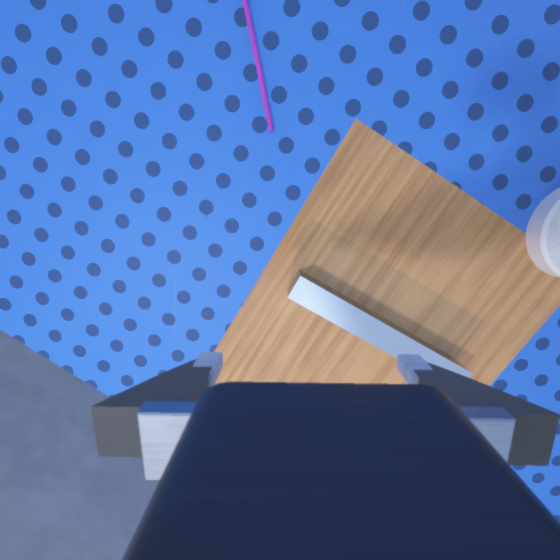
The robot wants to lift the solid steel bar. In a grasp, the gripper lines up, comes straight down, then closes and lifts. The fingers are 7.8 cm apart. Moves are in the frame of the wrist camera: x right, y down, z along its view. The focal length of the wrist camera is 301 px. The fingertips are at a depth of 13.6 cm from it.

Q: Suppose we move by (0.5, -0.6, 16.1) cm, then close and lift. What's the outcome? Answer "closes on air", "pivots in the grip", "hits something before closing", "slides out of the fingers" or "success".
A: hits something before closing
